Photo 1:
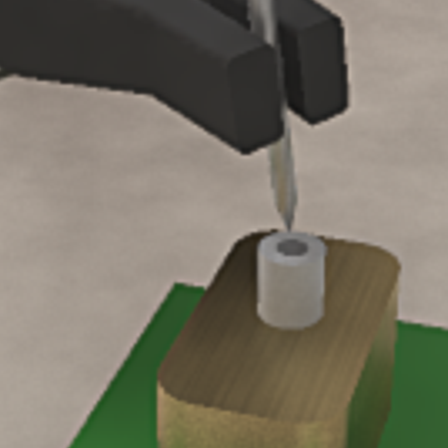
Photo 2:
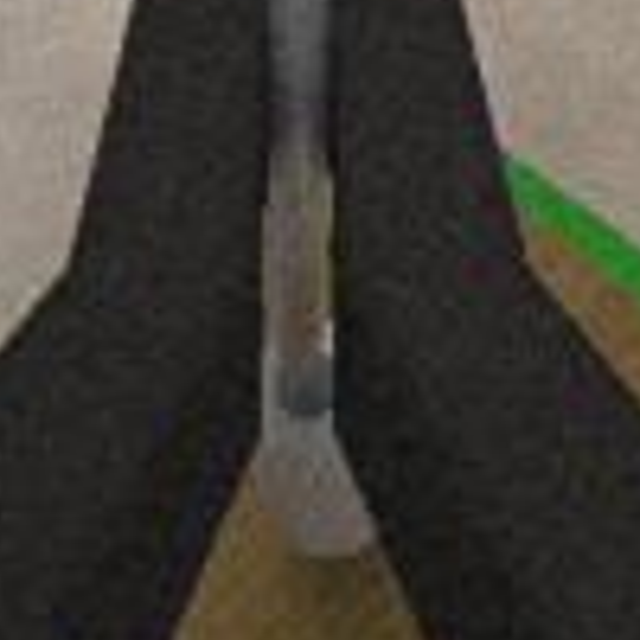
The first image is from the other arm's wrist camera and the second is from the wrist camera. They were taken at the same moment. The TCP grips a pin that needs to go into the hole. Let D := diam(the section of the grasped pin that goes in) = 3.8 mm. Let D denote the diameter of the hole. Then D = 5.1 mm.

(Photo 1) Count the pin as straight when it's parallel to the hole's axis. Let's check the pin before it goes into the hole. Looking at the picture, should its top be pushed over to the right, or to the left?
Right
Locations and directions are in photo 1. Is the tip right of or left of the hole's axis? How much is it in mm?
Left, 0.5 mm
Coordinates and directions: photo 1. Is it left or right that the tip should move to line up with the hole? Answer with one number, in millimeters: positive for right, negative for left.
+0.5
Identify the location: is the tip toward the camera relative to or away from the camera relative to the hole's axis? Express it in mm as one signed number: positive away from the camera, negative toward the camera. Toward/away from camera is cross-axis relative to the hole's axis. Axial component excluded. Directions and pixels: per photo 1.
+1.5
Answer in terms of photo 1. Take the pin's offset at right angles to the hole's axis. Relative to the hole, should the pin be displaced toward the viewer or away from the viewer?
Toward the viewer
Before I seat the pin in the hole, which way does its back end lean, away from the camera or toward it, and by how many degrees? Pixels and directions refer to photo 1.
Toward the camera, by 5 degrees.
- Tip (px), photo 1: (289,229)
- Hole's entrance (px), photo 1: (292,247)
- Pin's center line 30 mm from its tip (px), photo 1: (268,57)
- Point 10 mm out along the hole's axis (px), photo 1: (294,189)
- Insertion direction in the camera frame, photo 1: [-0.05, 0.89, 0.45]
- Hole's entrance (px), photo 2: (308,384)
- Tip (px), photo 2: (297,384)
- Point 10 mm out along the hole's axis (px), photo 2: (285,288)
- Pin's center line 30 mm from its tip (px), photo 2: (297,57)
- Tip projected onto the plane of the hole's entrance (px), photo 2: (302,405)
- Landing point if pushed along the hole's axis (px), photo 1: (289,242)
